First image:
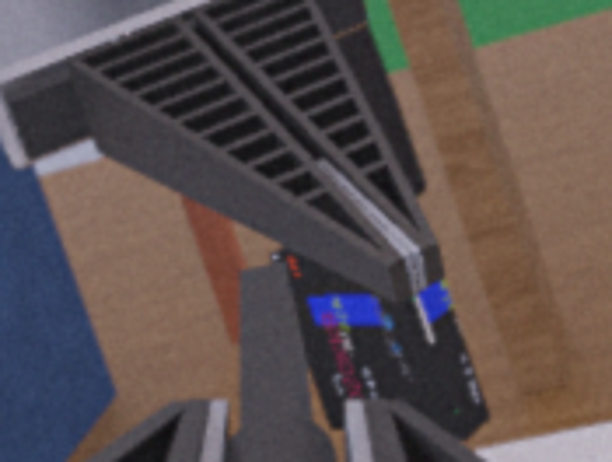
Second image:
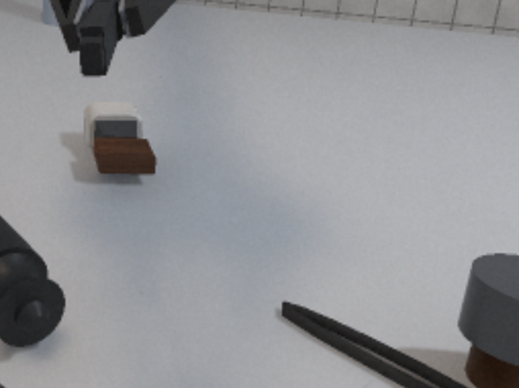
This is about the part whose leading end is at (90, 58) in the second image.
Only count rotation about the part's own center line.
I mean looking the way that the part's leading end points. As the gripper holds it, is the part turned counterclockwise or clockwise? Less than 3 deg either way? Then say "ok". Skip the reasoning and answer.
Counterclockwise
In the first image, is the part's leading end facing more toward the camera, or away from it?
Away
